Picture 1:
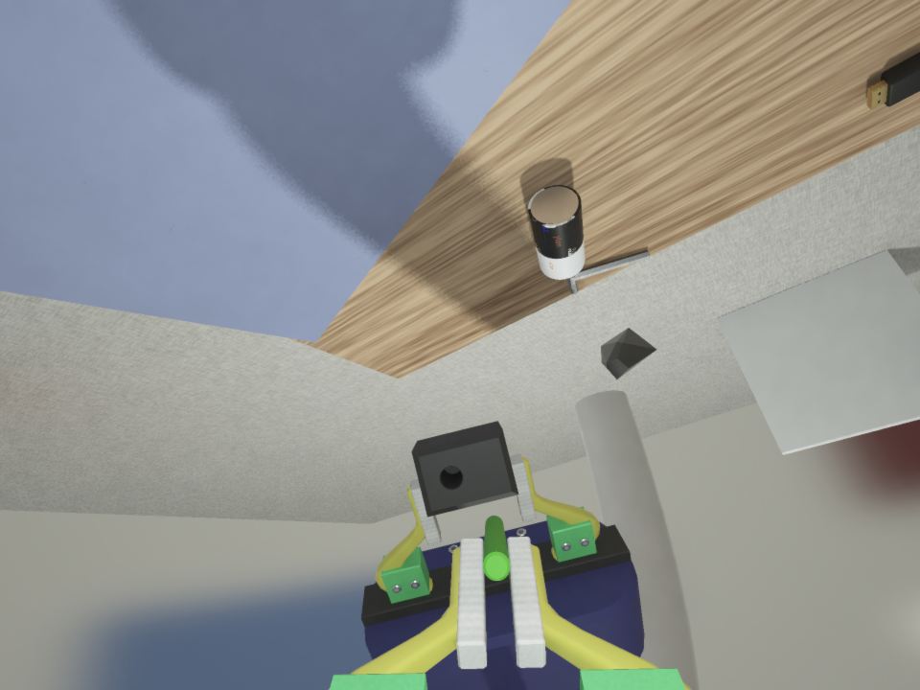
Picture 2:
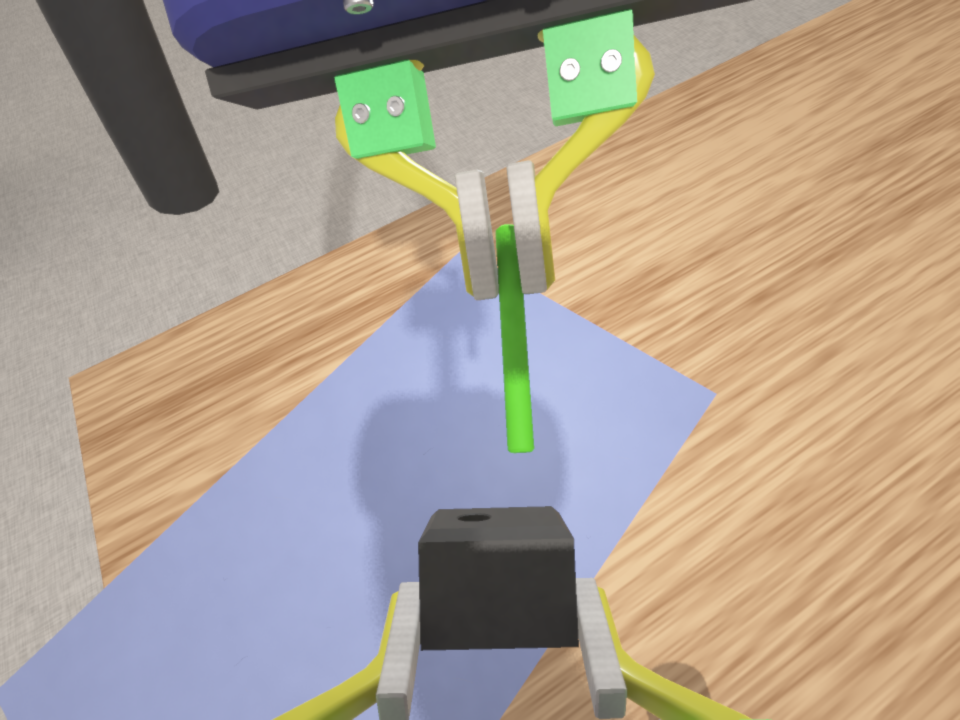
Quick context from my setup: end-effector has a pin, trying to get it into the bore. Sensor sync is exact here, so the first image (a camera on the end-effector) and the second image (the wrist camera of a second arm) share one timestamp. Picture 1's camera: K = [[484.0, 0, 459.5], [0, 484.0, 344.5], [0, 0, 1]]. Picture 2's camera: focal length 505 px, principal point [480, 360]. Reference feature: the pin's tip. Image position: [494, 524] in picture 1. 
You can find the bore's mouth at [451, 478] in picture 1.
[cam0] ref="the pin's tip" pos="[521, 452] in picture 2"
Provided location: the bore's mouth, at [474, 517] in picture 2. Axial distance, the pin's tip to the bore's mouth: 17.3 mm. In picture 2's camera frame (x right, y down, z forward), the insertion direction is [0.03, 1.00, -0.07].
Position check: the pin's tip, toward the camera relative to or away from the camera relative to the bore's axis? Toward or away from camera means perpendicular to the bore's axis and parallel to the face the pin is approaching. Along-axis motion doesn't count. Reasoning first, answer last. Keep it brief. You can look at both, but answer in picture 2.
Picture 2: leading end at [521, 452], bore at [474, 517]
Picture 1: leading end at [494, 524], bore at [451, 478]
Let g be the gap along the axis, d the offset away from picture 2's camera, and s the offset to the right in picture 2
s ≈ 11.6 mm
In picture 2 it looks 13.5 mm out along the axis: 0.97 g + 0.23 d - 0.01 s = 13.5
In picture 1 it looks 13.7 mm out along the axis: 0.24 g - 0.92 d - 0.3 s = 13.7
Solving: g = 17.4 mm, d = -14.1 mm
So: toward

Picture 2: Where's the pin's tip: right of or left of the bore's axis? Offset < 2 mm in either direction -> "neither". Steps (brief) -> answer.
Leading end at [521, 452], bore at [474, 517]
Gap along the axis ≈ 17.3 mm
Pushed straight in, it lands at [524, 531]
Its miss has a component of 49.2 px right
Scale that way ≈ 4.25 px/mm
Offset = 49.2 / 4.25 = 11.6 mm
So: right

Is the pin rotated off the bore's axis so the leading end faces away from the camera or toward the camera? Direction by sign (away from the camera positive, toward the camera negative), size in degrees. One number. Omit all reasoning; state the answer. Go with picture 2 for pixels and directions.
-10

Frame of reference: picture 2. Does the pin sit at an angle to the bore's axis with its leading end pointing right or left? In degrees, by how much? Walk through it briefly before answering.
Leading end at [521, 452]
50 mm back along its center line: [508, 248]
If it were straight, that would be at [513, 233]
The difference has a component of 3.4 px left
At about 4.18 px/mm, that's 3.4 / 4.18 = 0.8 mm
Its back end leans asin(0.8 / 50) = 1° that way, so its leading end points right
So: right, 1°
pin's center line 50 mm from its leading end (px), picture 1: [496, 561]
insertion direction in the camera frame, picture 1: [0.00, 0.03, 1.00]
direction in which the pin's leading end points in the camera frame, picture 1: [0.06, 0.20, 0.98]
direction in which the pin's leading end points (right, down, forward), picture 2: [0.04, 0.97, -0.25]
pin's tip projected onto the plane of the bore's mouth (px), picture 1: [491, 508]
